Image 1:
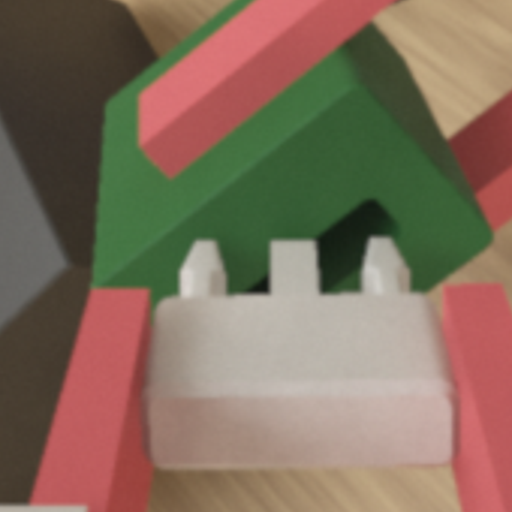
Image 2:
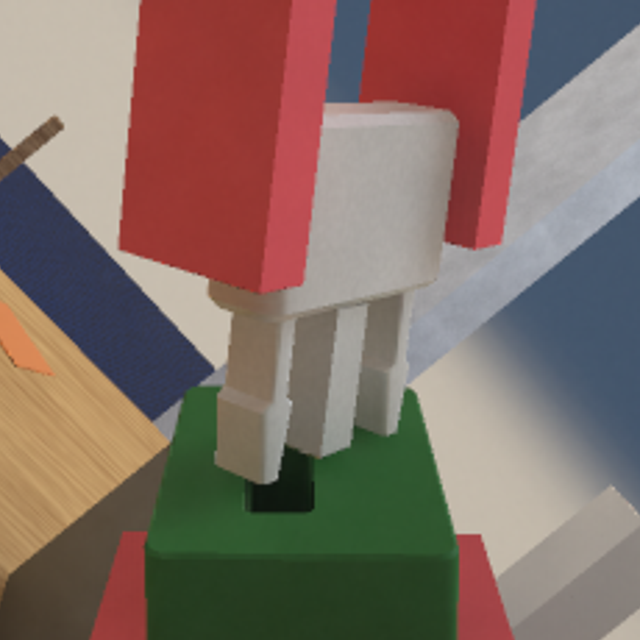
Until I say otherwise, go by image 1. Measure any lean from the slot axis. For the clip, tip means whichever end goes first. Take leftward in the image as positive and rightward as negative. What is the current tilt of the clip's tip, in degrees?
-4.3°
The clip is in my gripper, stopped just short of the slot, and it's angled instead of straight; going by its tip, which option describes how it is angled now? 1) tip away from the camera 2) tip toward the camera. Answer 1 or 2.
1
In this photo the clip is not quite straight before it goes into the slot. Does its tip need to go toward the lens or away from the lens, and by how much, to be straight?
Toward the lens, 5.3°
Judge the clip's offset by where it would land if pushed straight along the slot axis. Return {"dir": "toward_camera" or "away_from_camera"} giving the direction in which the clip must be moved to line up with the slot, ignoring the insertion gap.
{"dir": "away_from_camera"}
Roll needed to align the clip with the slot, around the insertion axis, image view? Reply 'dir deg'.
ccw 37.6
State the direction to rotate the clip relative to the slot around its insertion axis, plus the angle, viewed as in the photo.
counterclockwise, 37.6°
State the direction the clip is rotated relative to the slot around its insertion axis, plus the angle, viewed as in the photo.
clockwise, 37.6°
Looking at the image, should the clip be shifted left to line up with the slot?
No
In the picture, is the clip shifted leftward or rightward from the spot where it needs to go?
It's shifted leftward.
